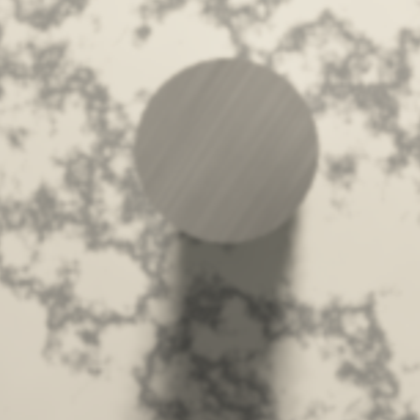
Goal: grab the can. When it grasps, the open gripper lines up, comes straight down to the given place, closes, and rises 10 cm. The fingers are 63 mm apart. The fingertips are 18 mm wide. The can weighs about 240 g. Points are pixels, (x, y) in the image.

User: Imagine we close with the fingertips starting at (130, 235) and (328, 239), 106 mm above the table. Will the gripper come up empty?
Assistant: Yes.
